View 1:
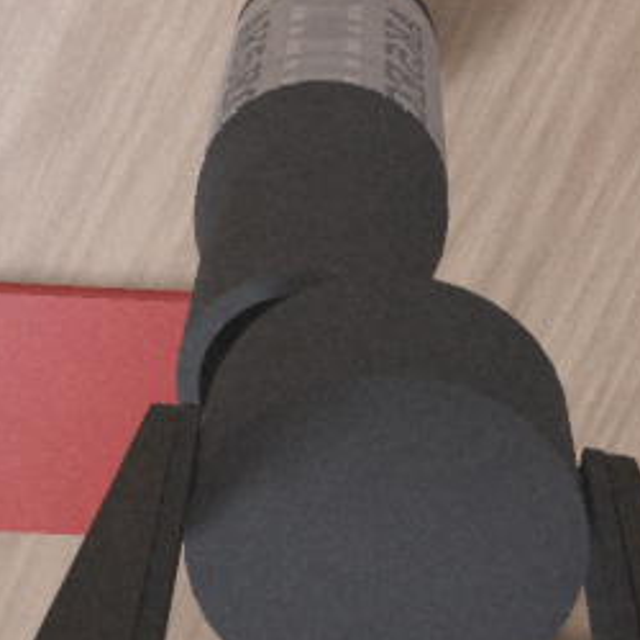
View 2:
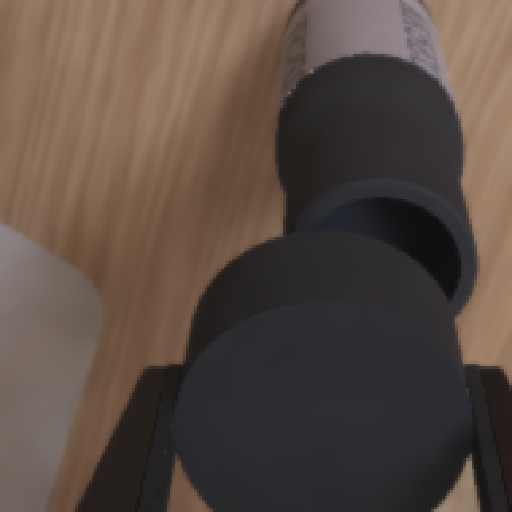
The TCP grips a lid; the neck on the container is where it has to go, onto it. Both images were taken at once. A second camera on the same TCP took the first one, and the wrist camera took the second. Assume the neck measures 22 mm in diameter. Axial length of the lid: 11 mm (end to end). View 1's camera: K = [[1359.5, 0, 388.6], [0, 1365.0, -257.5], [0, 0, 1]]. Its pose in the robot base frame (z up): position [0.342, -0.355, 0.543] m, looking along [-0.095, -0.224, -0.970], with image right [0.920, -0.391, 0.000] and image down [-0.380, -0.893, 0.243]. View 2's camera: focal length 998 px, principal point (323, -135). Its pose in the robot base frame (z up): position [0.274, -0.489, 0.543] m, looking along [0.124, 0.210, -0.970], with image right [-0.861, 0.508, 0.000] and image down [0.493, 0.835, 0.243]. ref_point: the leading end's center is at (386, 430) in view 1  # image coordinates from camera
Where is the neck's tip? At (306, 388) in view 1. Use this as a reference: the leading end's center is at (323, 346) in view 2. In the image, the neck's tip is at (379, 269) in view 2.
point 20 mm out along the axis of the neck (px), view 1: (289, 593)
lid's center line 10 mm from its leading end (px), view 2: (323, 421)
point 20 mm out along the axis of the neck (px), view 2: (391, 408)
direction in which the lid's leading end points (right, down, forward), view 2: [0.00, -0.24, 0.97]
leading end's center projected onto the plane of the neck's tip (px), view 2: (323, 296)
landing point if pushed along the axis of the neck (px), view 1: (387, 360)
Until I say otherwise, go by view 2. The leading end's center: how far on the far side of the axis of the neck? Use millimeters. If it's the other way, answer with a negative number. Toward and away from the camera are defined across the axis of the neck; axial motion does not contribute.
3
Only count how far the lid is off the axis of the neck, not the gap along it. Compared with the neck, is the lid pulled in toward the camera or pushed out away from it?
Pushed out
